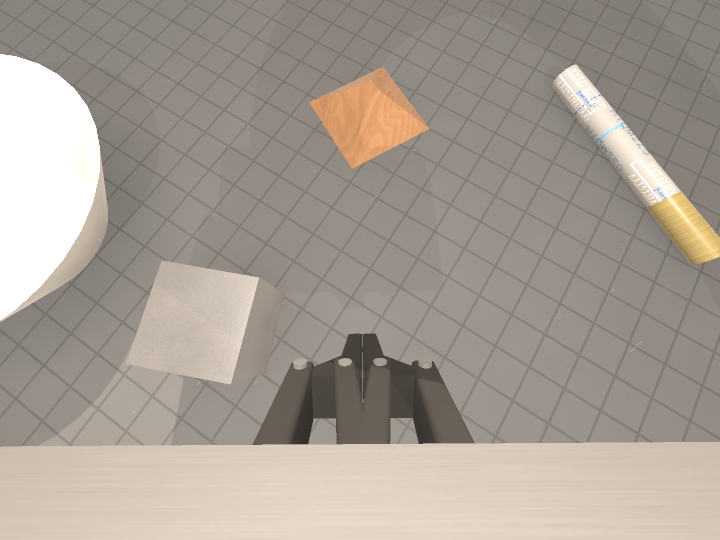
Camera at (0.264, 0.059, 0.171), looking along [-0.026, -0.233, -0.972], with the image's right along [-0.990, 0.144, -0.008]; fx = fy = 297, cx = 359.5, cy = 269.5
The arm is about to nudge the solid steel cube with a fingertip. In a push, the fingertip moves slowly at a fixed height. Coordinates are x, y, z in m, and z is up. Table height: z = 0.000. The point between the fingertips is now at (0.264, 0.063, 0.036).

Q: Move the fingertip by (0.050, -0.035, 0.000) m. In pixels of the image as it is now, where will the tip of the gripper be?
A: (244, 288)

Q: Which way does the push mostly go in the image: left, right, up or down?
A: left

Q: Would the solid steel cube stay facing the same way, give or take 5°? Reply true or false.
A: false
